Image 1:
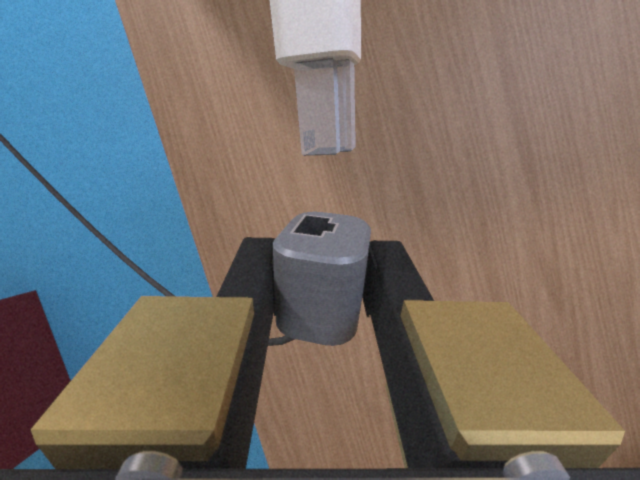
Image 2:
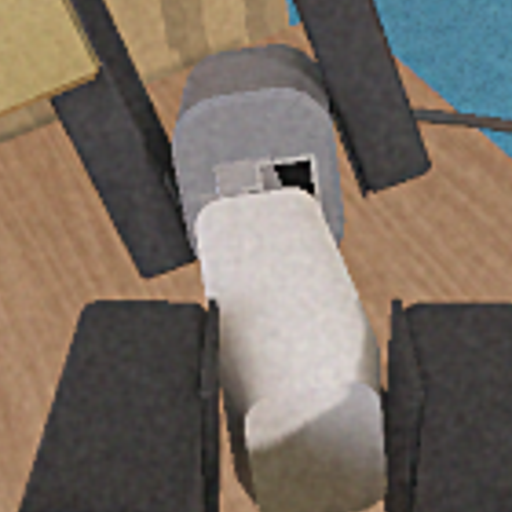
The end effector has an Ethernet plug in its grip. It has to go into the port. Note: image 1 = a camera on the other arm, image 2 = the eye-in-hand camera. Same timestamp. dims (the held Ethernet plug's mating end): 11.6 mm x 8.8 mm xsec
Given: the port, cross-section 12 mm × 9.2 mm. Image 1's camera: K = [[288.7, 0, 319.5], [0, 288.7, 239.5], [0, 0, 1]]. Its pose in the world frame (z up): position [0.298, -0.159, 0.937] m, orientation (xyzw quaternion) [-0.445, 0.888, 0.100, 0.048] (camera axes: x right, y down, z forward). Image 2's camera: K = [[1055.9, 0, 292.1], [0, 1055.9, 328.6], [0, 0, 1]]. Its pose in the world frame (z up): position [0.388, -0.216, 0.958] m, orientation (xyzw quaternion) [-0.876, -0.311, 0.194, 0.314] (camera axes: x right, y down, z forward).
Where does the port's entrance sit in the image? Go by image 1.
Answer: (312, 225)
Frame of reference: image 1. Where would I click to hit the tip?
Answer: (326, 150)
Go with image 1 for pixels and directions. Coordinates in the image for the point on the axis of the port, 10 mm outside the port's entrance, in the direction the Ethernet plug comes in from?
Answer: (314, 187)
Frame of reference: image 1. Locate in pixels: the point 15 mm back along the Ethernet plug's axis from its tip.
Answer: (321, 63)
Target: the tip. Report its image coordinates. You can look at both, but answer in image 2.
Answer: (248, 206)
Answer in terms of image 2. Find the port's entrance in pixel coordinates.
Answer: (291, 203)
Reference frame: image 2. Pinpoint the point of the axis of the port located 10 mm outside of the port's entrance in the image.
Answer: (292, 233)
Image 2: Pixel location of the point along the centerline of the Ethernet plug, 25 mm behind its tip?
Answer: (275, 302)
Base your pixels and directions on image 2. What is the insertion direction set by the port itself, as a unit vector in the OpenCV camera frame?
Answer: [-0.03, -0.49, 0.87]
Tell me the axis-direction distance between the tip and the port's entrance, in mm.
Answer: 20.4 mm
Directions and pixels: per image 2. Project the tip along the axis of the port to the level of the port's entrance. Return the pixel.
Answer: (250, 147)
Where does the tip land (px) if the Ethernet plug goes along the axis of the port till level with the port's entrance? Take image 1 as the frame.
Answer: (321, 241)
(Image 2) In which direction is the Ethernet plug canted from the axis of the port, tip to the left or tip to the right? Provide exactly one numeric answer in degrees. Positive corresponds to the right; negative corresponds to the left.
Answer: -7
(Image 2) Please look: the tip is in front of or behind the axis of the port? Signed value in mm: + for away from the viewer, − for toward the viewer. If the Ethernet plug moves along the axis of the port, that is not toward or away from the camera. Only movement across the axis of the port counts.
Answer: -8.2
